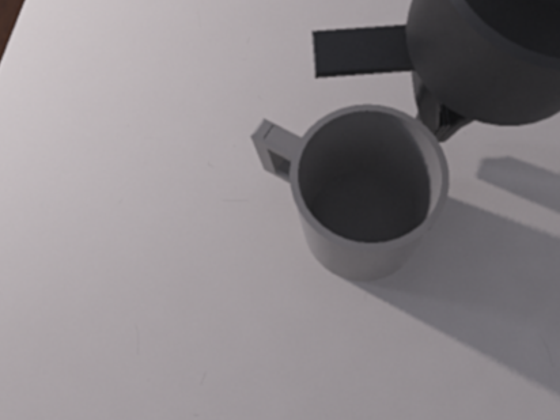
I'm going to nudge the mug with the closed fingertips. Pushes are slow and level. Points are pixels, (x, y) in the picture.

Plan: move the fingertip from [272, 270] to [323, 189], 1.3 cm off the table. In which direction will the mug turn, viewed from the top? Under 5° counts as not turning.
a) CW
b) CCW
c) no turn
a
